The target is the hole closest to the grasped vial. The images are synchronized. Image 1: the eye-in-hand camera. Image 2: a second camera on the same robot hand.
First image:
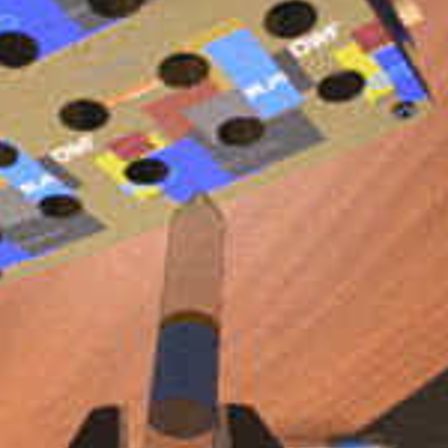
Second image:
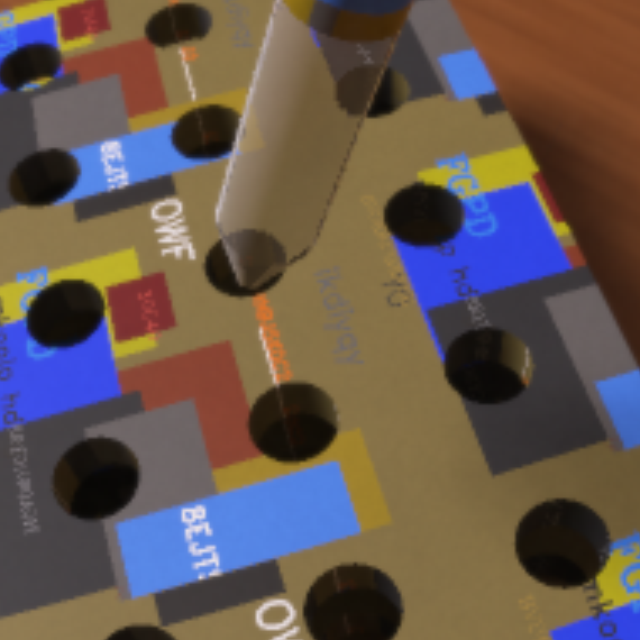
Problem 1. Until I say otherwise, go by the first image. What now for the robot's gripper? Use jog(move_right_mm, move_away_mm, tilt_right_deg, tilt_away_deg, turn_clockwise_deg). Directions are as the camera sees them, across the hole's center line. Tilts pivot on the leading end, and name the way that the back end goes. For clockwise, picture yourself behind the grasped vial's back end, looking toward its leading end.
jog(-0.8, -0.9, 6, 18, 0)
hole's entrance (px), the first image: [183, 70]
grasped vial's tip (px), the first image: [200, 194]
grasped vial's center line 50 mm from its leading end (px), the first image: [179, 434]
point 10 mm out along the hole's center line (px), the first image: [187, 111]
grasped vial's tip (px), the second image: [249, 278]
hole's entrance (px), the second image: [293, 421]
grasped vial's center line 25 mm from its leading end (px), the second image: [319, 69]
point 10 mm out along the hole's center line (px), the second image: [283, 374]
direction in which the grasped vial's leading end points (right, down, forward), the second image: [-0.32, 0.55, 0.77]
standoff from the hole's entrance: 27.5 mm
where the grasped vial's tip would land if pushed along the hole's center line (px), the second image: [283, 427]
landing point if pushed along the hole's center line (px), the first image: [188, 73]
